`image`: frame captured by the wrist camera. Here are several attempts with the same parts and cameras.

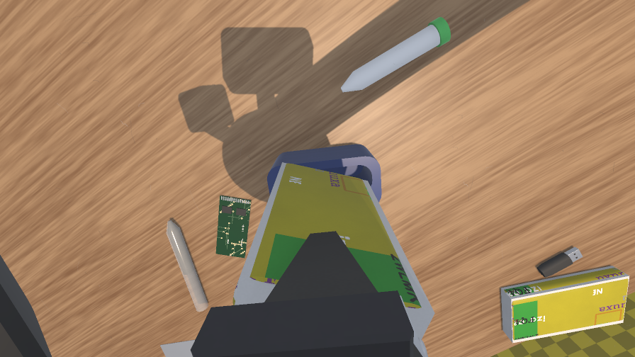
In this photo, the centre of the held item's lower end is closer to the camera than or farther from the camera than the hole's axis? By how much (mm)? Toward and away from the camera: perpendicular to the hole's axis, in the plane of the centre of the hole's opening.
6 mm closer
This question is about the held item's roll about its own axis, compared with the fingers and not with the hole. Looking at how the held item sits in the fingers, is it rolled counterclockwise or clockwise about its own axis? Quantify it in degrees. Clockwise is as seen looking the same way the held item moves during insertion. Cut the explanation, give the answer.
19.5° clockwise
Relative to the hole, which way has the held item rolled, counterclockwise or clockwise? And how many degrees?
19.5° clockwise

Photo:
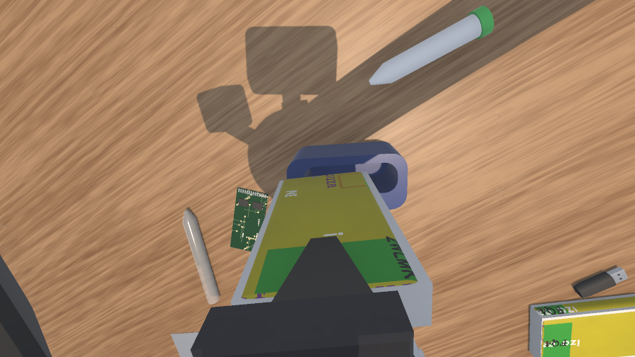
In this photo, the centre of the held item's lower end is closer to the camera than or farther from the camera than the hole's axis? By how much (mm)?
4 mm farther
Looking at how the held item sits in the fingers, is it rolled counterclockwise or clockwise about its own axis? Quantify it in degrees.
0.0°
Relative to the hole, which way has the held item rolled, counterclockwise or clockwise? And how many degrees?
1.8° counterclockwise

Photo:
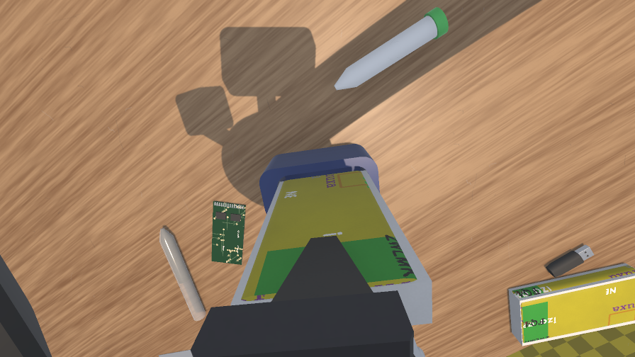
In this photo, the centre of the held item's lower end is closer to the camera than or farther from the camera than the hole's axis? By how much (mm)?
0 mm
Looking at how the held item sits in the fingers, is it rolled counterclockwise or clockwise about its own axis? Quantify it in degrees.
1.7° counterclockwise
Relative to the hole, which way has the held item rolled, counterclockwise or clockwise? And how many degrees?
0.0°

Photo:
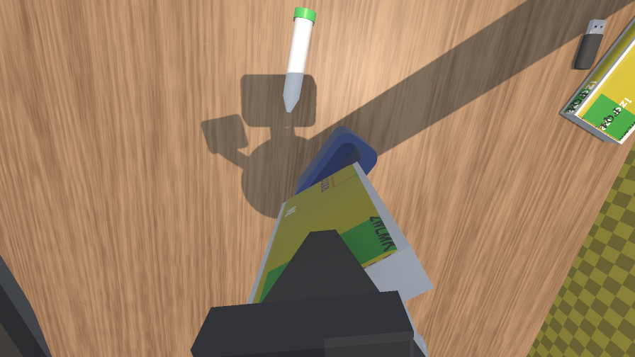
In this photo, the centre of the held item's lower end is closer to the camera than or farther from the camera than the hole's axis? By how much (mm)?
5 mm closer
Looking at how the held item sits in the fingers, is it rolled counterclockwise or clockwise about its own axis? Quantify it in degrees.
24.1° counterclockwise
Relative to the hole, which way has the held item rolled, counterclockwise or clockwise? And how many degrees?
24.2° clockwise

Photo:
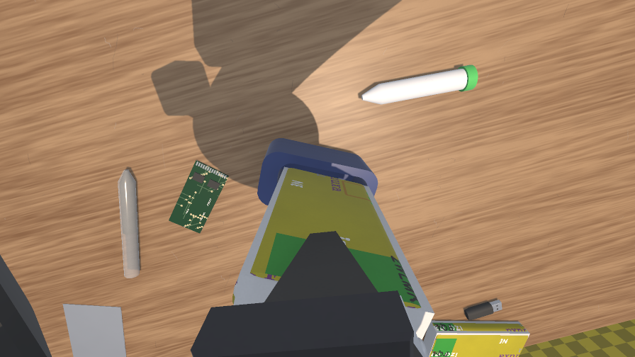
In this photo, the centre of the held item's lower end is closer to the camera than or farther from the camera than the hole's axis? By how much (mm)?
0 mm
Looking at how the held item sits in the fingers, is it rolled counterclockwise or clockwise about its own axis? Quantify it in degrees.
20.2° clockwise
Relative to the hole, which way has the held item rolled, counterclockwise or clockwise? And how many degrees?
0.1° clockwise

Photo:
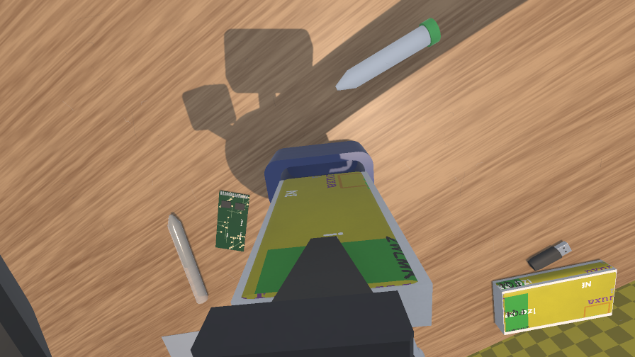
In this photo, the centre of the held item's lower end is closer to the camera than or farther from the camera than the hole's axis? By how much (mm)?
0 mm
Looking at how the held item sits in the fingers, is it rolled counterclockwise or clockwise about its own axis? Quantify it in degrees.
0.0°
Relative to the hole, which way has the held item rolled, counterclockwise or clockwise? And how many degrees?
0.0°

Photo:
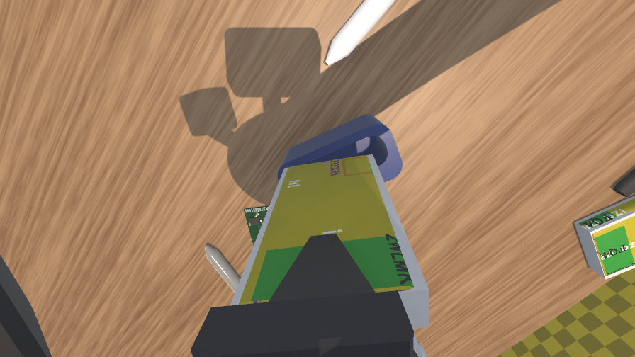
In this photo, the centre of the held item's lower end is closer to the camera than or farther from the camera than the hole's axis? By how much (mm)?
3 mm farther
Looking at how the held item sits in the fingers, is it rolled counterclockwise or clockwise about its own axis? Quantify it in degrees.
3.8° counterclockwise
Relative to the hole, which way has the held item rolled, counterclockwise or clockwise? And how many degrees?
14.3° clockwise

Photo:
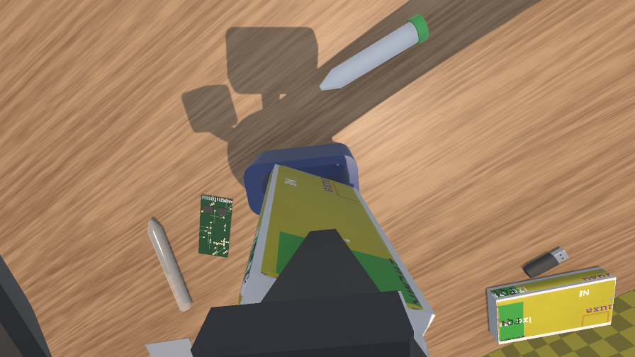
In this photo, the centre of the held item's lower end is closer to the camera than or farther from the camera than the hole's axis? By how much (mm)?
1 mm closer
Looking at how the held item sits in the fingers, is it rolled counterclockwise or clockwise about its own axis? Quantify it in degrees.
25.6° clockwise
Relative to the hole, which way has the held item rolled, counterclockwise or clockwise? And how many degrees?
25.7° clockwise
